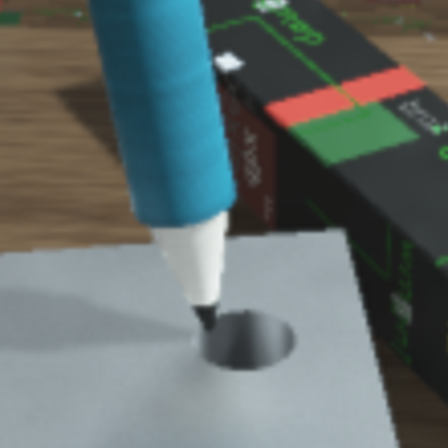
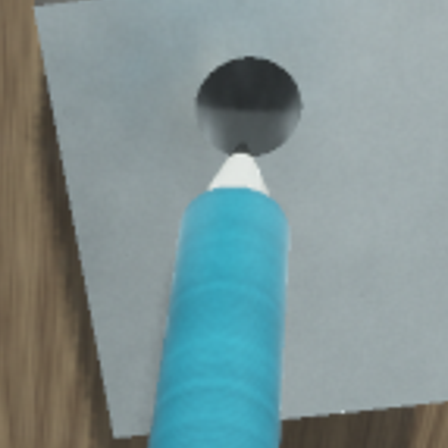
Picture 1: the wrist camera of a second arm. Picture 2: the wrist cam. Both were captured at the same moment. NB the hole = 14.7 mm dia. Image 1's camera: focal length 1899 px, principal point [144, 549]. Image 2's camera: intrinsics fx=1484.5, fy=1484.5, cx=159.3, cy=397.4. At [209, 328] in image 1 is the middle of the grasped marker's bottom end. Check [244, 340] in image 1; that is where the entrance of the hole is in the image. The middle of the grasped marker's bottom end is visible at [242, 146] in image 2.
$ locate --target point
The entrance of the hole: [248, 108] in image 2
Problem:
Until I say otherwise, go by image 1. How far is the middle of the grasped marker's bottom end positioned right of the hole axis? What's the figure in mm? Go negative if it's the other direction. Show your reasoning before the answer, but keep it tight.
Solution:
Leading end at [209, 328], hole at [244, 340]
Gap along the axis ≈ 1.4 mm
Pushed straight in, it lands at [209, 336]
Its miss has a component of 34.7 px left
Scale that way ≈ 6.92 px/mm
Offset = 34.7 / 6.92 = 5.0 mm
=> -5.0
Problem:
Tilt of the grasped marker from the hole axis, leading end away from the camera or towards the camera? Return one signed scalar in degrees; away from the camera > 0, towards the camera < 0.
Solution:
-6
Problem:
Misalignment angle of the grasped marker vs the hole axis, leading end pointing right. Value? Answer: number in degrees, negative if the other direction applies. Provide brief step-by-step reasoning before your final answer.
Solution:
Leading end at [209, 328]
30 mm back along its center line: [171, 138]
If it were straight, that would be at [205, 145]
The difference has a component of 34.3 px left
At about 7.44 px/mm, that's 34.3 / 7.44 = 4.6 mm
Its tail end leans asin(4.6 / 30) = 9° that way, so its leading end points right
=> 9
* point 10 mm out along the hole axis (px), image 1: [244, 282]
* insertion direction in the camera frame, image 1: [0.04, 0.74, 0.67]
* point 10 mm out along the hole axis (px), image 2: [251, 137]
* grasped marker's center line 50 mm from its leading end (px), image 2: [219, 385]
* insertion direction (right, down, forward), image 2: [0.00, -0.55, 0.84]
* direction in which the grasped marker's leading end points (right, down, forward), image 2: [0.09, -0.67, 0.74]
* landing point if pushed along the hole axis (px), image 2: [242, 142]
